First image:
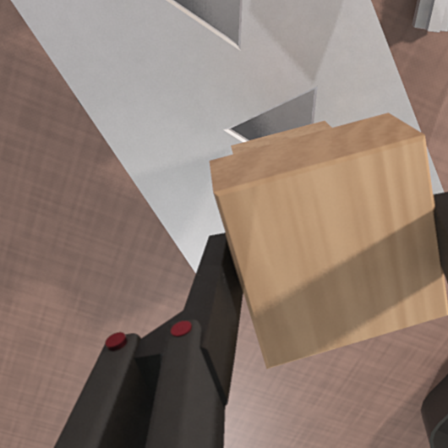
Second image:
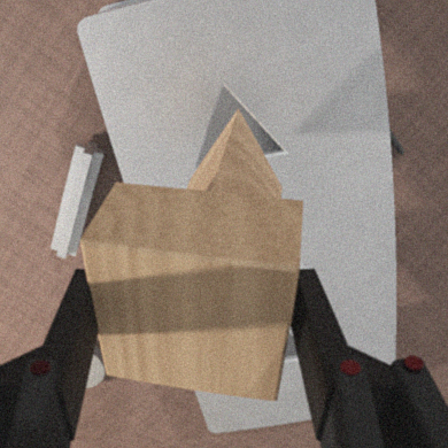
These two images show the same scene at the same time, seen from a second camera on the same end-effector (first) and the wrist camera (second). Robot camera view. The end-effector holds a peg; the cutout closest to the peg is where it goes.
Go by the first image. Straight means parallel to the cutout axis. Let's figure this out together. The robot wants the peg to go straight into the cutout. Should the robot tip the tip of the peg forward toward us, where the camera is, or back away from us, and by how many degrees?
Forward toward us, 7 degrees.
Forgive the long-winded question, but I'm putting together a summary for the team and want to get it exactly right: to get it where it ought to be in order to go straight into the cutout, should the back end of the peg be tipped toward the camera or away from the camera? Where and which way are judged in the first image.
Away
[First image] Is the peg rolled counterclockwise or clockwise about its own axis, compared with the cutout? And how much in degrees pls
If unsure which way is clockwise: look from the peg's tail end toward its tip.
13° clockwise
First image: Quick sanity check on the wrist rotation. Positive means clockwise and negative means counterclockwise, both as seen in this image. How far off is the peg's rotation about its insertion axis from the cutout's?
13°
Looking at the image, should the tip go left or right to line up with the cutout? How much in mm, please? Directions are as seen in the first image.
0.3 mm left
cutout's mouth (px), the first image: [282, 134]
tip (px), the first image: [284, 159]
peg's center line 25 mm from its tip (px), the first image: [294, 176]
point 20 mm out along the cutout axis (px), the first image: [283, 150]
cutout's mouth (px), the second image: [234, 136]
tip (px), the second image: [236, 159]
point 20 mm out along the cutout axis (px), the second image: [236, 153]
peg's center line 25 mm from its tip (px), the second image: [228, 190]
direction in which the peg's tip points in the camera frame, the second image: [0.20, -0.55, 0.81]
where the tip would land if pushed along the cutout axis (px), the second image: [234, 135]
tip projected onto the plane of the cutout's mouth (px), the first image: [283, 135]
